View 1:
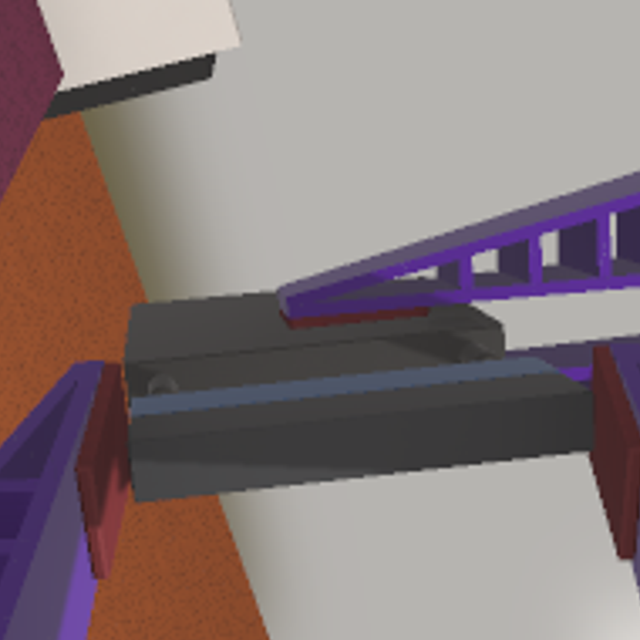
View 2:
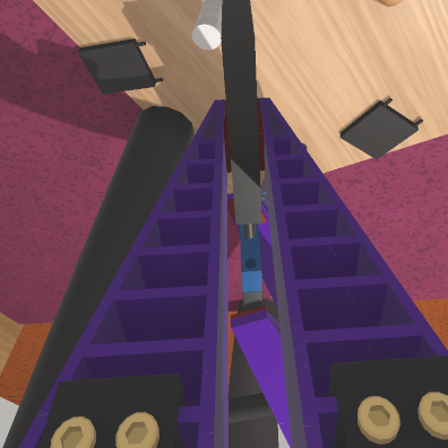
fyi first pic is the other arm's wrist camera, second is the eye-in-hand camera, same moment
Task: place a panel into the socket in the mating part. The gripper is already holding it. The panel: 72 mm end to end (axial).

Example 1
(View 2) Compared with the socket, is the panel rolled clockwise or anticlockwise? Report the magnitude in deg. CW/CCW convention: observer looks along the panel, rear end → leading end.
0°

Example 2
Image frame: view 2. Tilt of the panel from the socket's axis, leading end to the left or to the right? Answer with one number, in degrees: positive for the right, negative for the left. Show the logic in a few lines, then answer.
Leading end at (247, 190)
50 mm back along its center line: (240, 70)
If it were straight, that would be at (241, 70)
The difference has a component of 1.0 px to the left
At about 3.19 px/mm, that's 1.0 / 3.19 = 0.3 mm
Its rear end leans asin(0.3 / 50) = 0° that way
Answer: 0

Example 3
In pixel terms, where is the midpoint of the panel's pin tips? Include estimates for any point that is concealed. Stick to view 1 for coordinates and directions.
(327, 384)

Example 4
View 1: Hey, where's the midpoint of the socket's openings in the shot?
(340, 403)

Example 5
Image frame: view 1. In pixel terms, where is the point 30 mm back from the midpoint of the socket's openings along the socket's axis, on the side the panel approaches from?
(314, 363)

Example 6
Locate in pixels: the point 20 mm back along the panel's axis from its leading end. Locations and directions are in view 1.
(312, 359)

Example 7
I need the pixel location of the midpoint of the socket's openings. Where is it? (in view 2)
(248, 217)

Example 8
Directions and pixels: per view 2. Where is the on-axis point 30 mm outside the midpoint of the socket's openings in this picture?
(245, 156)

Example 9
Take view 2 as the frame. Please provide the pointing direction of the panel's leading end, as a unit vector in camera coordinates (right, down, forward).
[0.03, 0.83, 0.55]

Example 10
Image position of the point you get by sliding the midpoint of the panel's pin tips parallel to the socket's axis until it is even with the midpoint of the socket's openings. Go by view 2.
(248, 217)

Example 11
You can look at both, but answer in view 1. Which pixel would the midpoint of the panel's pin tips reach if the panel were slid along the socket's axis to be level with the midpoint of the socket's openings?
(340, 404)

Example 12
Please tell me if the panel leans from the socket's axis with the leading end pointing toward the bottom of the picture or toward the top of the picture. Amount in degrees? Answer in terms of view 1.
0°
